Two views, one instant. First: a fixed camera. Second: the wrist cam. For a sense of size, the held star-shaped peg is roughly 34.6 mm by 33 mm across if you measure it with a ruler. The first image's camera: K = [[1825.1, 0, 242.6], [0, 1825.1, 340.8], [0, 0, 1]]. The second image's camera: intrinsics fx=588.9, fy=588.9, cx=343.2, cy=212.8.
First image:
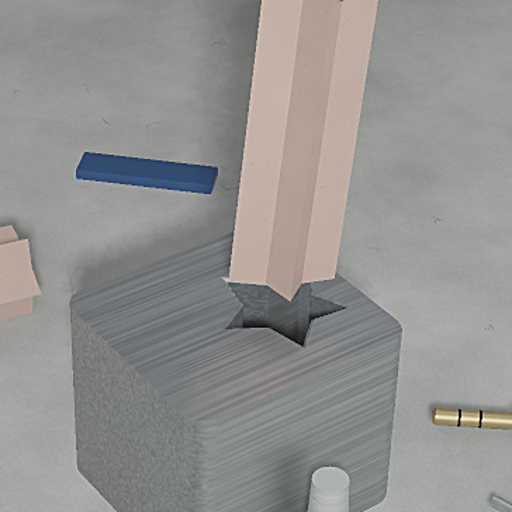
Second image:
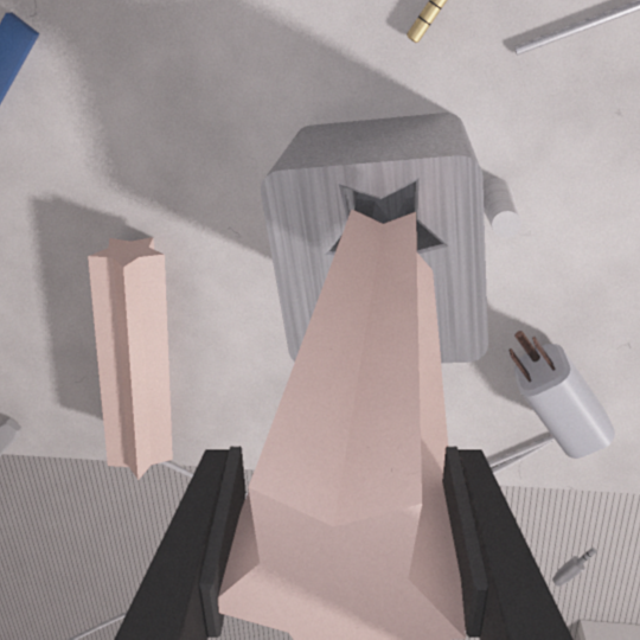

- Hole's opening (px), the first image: [280, 304]
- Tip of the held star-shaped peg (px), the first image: [278, 269]
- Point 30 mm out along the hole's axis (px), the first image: [284, 228]
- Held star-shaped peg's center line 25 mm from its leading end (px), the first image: [287, 202]
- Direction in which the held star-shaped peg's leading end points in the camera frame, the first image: [-0.10, 0.82, 0.56]
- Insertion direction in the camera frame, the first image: [-0.02, 0.79, 0.61]
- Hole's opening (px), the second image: [383, 231]
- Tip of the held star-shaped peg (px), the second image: [382, 252]
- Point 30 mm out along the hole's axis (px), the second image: [379, 269]
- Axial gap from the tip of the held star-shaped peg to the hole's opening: 14.3 mm
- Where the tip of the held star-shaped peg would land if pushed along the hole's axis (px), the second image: [383, 235]
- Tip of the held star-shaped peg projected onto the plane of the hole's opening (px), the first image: [276, 305]

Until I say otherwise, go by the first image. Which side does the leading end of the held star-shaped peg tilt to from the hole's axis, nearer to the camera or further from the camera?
Nearer

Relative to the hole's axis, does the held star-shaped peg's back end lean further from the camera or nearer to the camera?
Further

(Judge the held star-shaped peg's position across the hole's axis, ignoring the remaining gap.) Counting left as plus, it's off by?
1.2 mm

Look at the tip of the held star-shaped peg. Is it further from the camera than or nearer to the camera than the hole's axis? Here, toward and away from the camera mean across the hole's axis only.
Nearer

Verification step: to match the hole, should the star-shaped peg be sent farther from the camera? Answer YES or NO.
YES

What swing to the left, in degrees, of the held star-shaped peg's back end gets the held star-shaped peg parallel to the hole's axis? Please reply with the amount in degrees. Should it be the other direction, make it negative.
5

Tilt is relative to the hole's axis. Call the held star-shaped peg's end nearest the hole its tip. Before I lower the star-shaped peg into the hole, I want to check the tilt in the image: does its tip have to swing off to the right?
Yes

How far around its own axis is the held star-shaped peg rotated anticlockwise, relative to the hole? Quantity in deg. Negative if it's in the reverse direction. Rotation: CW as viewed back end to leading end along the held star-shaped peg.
-7
